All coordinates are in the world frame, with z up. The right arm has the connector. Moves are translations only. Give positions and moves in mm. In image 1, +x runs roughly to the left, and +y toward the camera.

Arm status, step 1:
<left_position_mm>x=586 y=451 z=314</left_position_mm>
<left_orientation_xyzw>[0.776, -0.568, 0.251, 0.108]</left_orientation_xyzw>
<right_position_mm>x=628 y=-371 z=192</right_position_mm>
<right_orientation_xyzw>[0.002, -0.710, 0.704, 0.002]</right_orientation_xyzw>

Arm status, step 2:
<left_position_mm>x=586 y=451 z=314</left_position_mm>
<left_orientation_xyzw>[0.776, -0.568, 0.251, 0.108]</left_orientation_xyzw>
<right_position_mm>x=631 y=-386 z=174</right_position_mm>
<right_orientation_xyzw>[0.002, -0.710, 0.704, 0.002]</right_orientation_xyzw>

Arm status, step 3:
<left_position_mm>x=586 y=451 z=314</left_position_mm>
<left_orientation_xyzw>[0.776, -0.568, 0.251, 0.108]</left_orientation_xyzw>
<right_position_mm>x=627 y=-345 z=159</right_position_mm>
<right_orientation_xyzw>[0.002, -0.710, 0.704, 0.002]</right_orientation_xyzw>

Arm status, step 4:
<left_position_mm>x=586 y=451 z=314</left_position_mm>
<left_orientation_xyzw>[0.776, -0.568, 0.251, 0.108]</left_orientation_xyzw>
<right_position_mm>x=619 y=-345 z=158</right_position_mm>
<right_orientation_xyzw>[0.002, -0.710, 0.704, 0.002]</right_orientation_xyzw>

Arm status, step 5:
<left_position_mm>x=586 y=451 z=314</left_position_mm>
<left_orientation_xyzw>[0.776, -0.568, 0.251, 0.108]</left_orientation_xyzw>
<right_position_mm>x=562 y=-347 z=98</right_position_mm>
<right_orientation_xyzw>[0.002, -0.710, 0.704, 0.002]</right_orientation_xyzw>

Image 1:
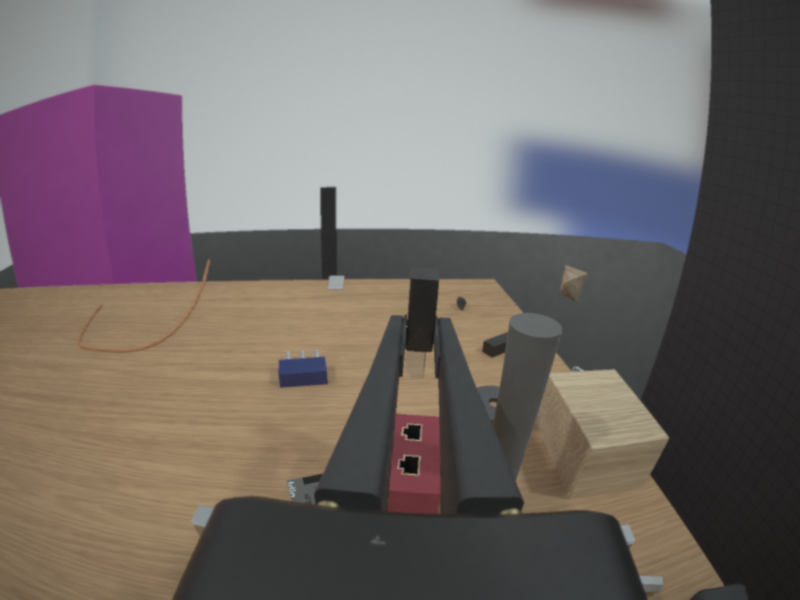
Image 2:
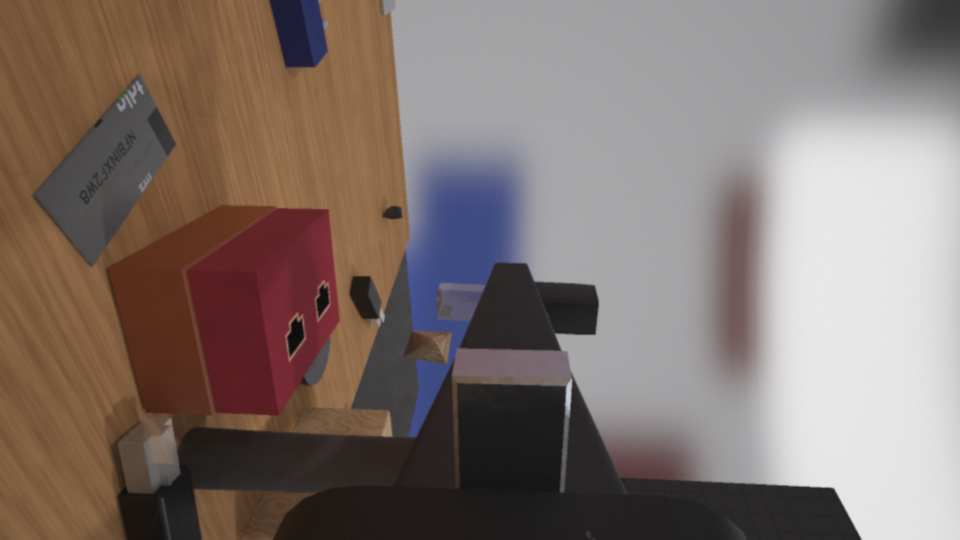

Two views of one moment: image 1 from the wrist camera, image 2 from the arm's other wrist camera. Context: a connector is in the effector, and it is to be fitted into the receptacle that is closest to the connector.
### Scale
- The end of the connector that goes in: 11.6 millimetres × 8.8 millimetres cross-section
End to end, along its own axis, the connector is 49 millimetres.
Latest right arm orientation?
[0.002, -0.710, 0.704, 0.002]
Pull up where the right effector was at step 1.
x=628 y=-371 z=192
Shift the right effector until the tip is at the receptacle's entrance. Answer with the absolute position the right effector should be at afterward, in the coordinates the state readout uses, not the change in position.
x=561 y=-346 z=60
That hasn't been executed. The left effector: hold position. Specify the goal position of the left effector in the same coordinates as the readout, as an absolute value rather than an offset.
x=586 y=451 z=314
